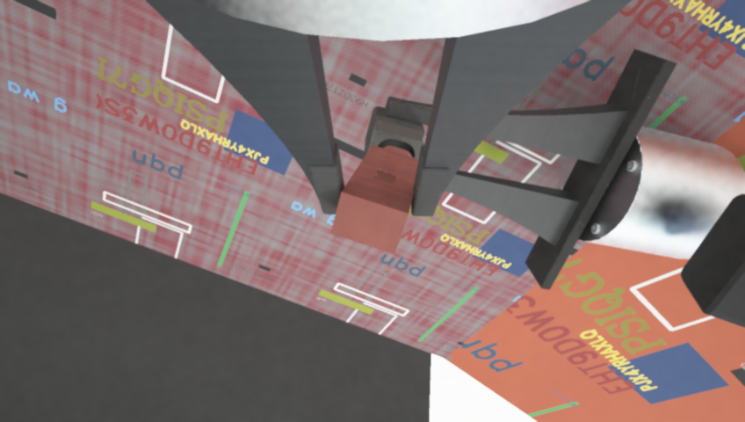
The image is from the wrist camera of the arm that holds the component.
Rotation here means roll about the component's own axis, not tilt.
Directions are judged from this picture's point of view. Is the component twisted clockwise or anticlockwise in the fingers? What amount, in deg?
15° clockwise

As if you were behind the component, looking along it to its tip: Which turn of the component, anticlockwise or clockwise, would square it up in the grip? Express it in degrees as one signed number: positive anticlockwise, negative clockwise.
15
